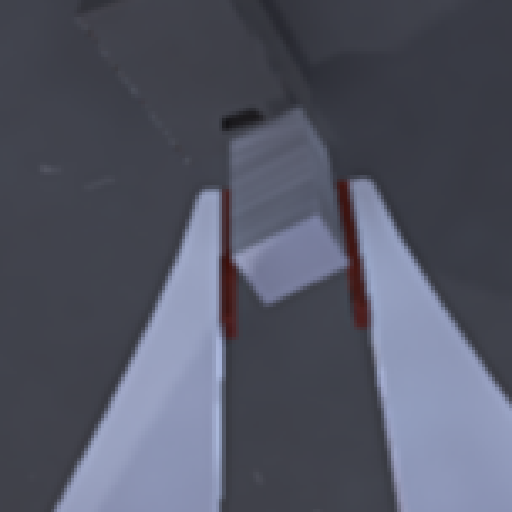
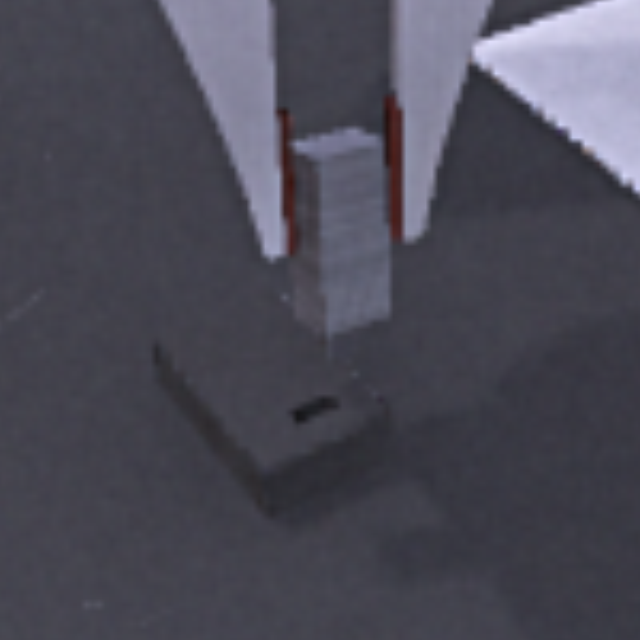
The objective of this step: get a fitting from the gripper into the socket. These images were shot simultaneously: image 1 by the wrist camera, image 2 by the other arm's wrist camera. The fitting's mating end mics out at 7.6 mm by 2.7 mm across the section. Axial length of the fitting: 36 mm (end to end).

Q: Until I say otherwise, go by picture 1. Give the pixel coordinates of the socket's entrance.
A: [240, 119]

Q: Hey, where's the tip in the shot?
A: [276, 126]

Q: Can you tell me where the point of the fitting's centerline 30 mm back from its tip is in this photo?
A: [288, 232]

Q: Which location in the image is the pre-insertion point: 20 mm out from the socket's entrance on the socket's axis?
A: [238, 209]

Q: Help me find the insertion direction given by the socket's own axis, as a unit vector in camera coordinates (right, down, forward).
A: [-0.03, -0.64, 0.76]

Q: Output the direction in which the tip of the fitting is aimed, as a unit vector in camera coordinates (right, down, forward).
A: [-0.07, -0.38, 0.92]

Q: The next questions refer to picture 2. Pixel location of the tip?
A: [345, 352]

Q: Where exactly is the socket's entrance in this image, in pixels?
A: [313, 408]

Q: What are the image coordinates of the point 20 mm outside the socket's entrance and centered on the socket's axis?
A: [305, 318]

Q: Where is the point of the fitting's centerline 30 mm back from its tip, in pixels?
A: [337, 179]

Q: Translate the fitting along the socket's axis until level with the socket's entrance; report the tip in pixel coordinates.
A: [347, 381]

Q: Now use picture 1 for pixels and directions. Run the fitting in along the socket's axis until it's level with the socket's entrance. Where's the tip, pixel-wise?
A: [275, 98]

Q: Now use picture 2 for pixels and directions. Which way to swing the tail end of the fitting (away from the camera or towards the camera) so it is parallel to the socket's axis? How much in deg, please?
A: towards, 18°

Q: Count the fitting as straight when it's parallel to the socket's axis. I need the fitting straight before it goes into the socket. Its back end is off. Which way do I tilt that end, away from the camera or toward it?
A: Toward the camera.

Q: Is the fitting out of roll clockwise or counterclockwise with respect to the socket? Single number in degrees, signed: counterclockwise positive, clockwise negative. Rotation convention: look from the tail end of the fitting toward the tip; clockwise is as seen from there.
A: +4

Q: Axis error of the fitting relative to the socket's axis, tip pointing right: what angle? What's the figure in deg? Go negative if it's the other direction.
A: -1

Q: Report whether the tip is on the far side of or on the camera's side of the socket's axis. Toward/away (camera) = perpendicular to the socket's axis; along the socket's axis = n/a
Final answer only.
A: far side

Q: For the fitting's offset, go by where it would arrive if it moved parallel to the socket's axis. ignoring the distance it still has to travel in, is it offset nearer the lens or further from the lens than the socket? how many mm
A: further from the lens, 6 mm
